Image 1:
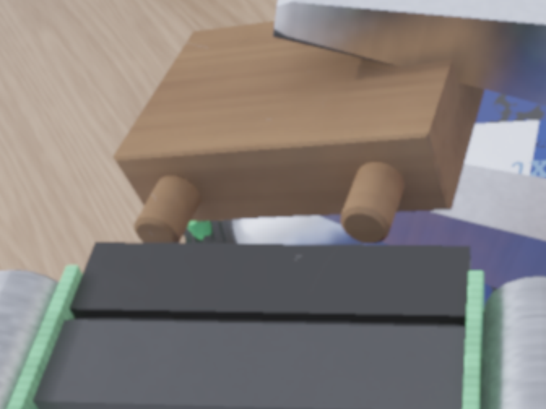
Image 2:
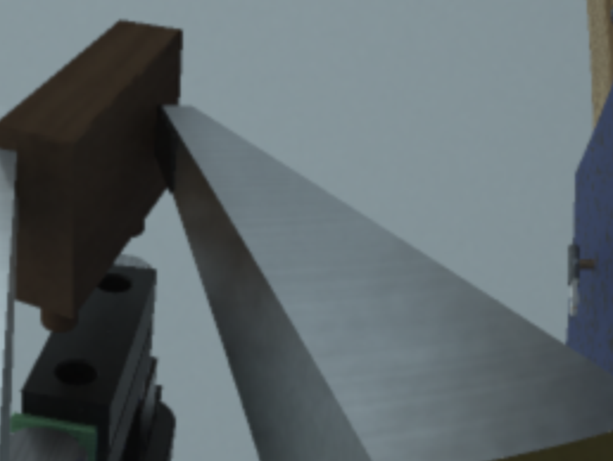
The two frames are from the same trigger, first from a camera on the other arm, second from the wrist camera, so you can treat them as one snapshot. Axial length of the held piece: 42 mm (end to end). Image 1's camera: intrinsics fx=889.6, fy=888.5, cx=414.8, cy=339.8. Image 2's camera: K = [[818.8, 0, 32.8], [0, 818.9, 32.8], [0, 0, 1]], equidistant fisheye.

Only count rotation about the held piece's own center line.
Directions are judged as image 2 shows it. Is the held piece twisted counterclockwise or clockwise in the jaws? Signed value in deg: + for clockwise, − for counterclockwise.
28

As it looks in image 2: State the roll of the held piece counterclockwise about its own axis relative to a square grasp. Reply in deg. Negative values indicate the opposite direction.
-28

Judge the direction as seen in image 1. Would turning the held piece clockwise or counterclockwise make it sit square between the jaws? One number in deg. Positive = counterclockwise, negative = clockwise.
-28
